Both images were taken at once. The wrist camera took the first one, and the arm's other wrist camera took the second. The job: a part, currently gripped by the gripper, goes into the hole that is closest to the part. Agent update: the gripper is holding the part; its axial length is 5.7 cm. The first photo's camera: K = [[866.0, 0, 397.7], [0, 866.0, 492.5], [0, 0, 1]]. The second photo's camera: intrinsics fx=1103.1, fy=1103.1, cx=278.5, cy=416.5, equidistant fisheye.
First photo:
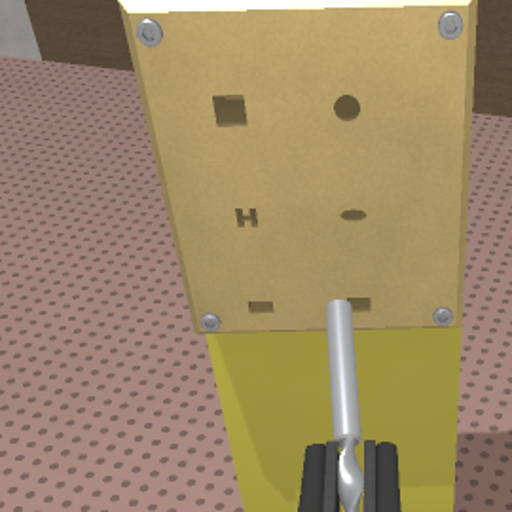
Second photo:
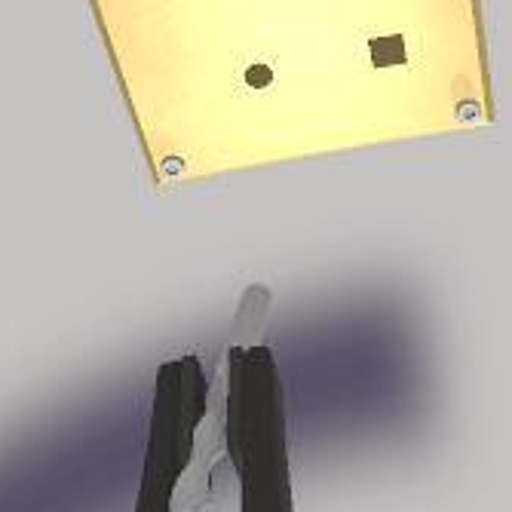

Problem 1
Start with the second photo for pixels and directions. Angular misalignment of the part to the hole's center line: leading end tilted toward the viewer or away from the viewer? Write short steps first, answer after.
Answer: If it were straight, the part would be seen about 41° from end-on
It's seen about 24° from end-on
Its rear end leans 41 - 24 = 17° toward the viewer, so its leading end points away from the viewer
So: away
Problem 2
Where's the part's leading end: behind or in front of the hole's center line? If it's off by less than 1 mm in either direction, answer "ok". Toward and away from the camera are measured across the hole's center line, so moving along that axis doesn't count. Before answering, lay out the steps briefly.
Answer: The second photo: leading end at [257, 296], hole at [258, 76]
The first photo: leading end at [338, 305], hole at [347, 108]
Let g be the gap along the axis, d the offset away from the second photo's camera, and s the offset to the right in the second photo
s ≈ -0.5 mm
In the second photo it looks 31.4 mm out along the axis: 0.49 g + 0.87 d = 31.4
In the first photo it looks 29.7 mm out along the axis: 0.39 g - 0.91 d - 0.11 s = 29.7
Solving: g = 69.2 mm, d = -2.9 mm
So: in front
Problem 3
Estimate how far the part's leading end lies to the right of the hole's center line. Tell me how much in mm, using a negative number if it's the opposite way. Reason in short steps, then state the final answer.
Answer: Leading end at [257, 296], hole at [258, 76]
Gap along the axis ≈ 69.3 mm
Pushed straight in, it lands at [256, 63]
Its miss has a component of 2.7 px to the left
Scale that way ≈ 5.18 px/mm
Offset = 2.7 / 5.18 = 0.5 mm
So: -0.5
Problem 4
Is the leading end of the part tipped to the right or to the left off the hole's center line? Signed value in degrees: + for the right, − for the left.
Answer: 7
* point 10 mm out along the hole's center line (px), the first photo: [346, 128]
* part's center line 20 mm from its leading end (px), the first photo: [345, 410]
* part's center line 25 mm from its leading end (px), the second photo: [231, 376]
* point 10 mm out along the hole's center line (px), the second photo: [259, 101]
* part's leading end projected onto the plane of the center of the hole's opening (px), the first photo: [347, 121]
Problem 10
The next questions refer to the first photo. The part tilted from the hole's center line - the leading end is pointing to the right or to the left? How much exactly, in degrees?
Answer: left, 5°
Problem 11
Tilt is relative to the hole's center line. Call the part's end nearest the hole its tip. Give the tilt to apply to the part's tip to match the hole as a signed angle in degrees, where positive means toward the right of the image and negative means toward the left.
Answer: +5°
